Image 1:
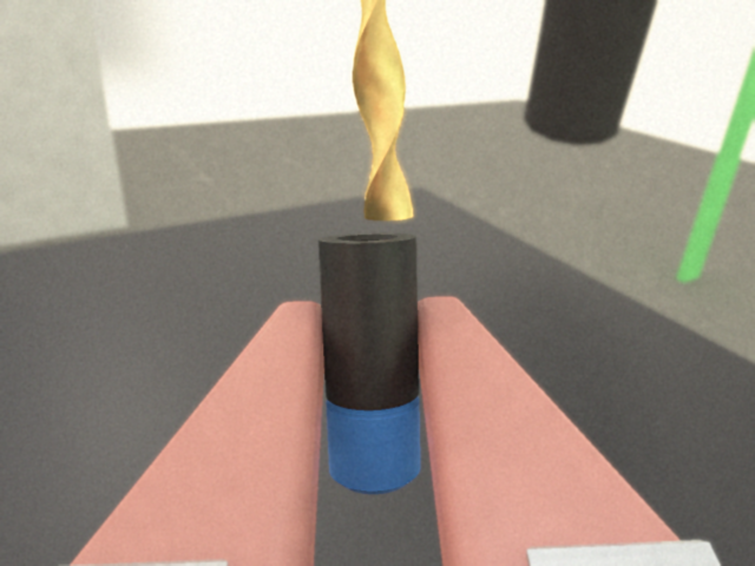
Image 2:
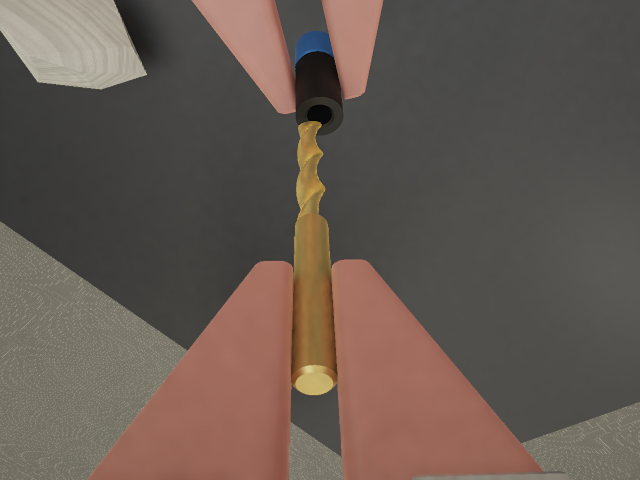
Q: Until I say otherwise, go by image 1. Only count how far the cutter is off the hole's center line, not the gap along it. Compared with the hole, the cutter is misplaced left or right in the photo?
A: Right
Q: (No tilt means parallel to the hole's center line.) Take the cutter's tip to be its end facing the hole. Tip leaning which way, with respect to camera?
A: Away from the camera.
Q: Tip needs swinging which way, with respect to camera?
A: Toward the camera.
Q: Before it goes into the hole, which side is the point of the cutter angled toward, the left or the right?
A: It's angled toward the right.
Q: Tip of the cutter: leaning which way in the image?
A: Right
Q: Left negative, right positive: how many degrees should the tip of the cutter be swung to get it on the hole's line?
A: -3°
